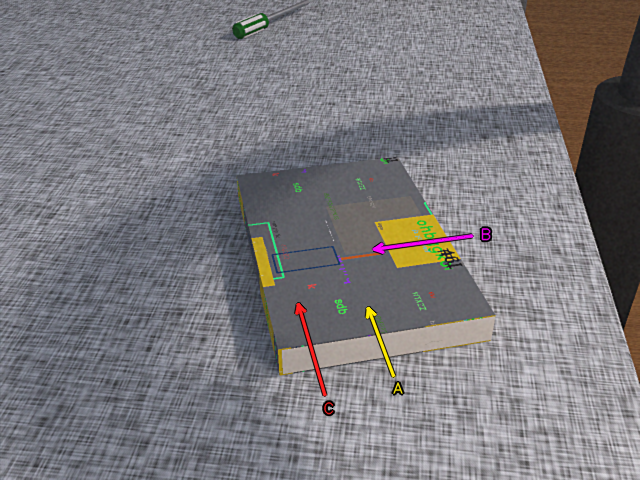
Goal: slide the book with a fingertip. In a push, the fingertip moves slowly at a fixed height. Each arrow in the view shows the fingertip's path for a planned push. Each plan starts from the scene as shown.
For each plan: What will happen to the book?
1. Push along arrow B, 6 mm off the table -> It slides along with almost no turn.
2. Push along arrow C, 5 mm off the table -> It slides, and turns clockwise by about 10° (seen from above).
